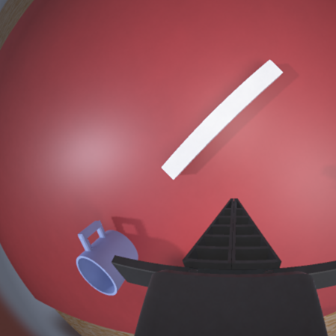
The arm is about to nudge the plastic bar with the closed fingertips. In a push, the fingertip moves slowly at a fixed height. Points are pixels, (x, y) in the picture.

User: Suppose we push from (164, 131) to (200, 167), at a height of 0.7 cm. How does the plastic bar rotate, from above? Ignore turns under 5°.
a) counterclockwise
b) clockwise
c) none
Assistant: a
